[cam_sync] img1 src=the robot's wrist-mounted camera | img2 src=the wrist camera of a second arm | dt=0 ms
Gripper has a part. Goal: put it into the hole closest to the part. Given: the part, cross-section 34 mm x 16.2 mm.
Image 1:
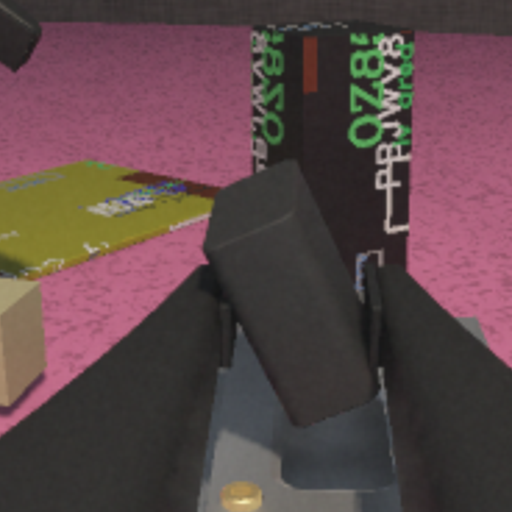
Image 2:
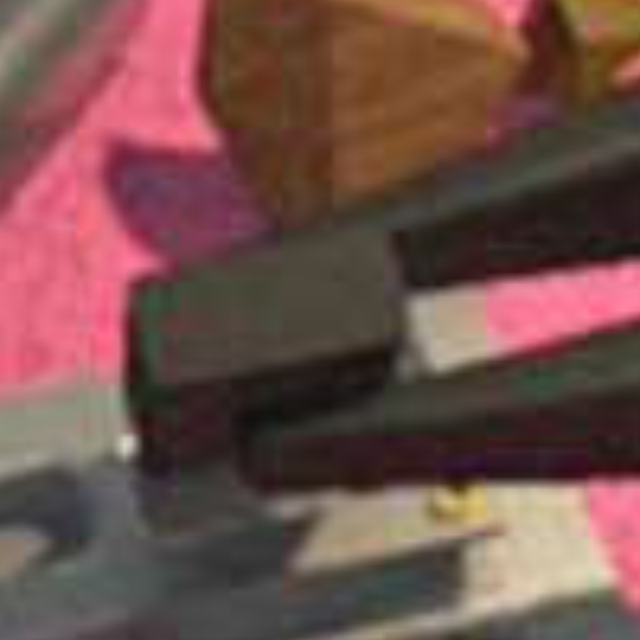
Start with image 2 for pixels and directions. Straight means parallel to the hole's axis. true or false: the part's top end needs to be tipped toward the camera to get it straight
false
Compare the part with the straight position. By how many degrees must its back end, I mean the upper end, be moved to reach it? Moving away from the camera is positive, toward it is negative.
+24°
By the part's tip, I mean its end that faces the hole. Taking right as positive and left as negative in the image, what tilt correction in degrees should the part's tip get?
6°
